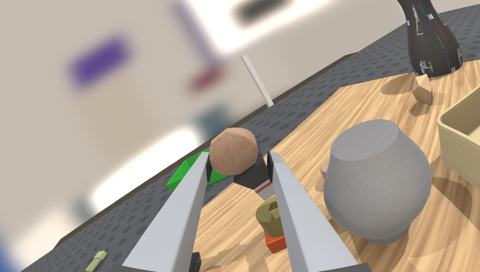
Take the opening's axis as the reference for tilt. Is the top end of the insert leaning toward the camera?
Yes
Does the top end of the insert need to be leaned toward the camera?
No
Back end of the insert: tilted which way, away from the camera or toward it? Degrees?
Toward the camera, 3.6°
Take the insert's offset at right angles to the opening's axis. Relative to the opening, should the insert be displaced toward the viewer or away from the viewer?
Toward the viewer
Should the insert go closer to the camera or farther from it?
Closer
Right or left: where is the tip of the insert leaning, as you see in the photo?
right
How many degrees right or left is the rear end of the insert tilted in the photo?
11.1° left.
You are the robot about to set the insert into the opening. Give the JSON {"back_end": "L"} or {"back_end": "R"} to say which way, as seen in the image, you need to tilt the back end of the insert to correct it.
{"back_end": "R"}
